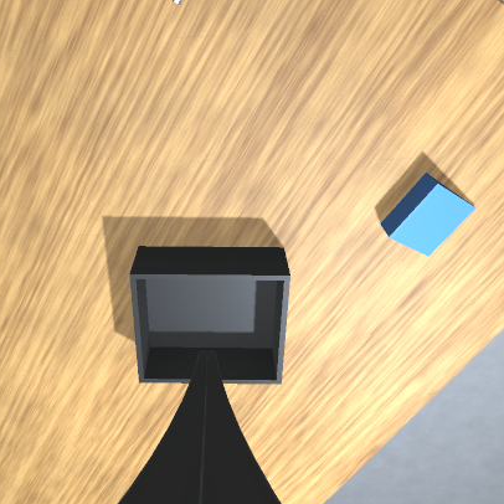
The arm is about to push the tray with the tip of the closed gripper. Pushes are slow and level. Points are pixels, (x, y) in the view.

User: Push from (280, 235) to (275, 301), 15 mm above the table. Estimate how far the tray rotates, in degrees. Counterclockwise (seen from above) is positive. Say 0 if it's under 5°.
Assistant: -24
